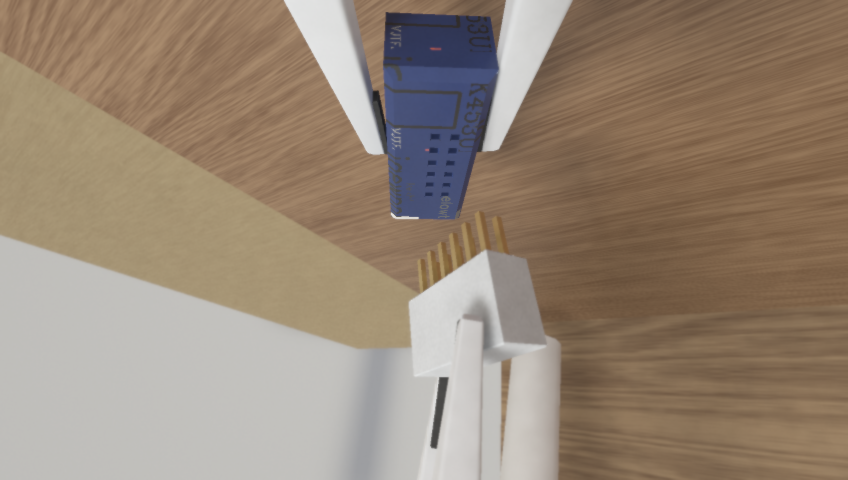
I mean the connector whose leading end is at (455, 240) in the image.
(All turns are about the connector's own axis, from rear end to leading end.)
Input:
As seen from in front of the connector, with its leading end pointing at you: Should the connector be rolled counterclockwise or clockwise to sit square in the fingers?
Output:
Clockwise
